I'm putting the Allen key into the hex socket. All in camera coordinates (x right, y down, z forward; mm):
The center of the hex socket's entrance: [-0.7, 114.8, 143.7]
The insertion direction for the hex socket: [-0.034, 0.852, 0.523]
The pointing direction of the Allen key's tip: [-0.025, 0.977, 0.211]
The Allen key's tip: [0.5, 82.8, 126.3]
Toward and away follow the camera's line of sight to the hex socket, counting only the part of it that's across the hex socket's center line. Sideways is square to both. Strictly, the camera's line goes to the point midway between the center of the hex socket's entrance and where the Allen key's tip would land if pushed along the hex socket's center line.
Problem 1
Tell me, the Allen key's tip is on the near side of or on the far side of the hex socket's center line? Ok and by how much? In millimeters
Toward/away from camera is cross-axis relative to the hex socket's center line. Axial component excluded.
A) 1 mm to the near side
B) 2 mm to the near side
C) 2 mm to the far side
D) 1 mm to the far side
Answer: C
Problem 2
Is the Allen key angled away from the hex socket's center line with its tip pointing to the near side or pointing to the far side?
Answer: near side
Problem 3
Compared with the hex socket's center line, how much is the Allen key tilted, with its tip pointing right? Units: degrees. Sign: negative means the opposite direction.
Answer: 2
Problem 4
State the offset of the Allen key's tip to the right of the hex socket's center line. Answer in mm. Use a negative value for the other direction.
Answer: 0
